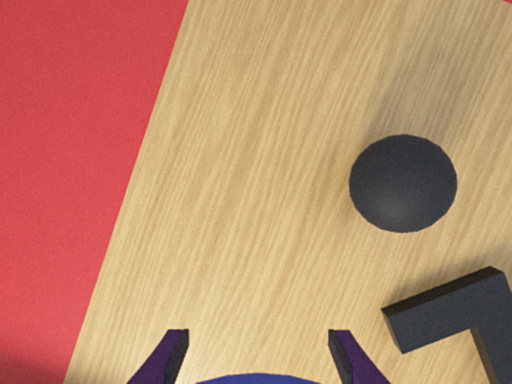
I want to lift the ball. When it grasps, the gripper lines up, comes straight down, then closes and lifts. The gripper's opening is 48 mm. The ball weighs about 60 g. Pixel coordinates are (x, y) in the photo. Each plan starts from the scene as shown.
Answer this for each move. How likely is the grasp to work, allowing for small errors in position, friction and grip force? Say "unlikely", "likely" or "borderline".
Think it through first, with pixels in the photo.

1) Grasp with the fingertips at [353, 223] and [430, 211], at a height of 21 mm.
Way in: a finger hits the ball at [446, 210].
Answer: unlikely

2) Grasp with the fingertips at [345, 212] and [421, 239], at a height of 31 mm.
Way in: clear.
The fingers overlap it by 14 mm from their tips.
They only catch its edge, so the first finger pushes it aside.
Answer: unlikely
